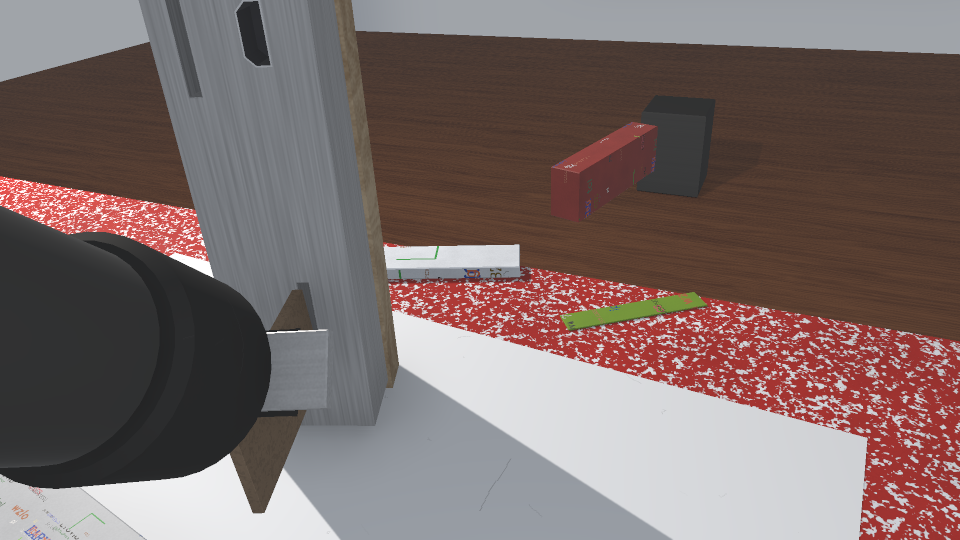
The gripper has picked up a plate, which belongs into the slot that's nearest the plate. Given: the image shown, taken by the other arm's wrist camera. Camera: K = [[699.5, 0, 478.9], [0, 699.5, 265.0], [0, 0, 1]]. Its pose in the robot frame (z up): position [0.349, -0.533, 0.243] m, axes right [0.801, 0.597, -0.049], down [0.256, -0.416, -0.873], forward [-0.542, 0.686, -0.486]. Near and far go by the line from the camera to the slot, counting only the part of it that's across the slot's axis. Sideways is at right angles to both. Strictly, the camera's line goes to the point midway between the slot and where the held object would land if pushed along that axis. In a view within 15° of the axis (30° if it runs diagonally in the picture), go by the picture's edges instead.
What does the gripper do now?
Roll the plate 3 deg clockwise, as seen from its back end. Then push it straight in.

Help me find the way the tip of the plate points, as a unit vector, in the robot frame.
[-0.54, 0.84, 0.03]

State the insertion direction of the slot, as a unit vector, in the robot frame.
[-0.55, 0.84, 0.00]
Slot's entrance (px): (310, 325)
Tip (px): (308, 330)
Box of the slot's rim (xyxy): [296, 283, 324, 365]
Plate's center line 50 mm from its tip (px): (272, 406)
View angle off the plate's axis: 40 deg
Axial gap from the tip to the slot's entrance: 4 mm
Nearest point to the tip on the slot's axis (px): (308, 330)
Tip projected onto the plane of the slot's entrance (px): (310, 325)
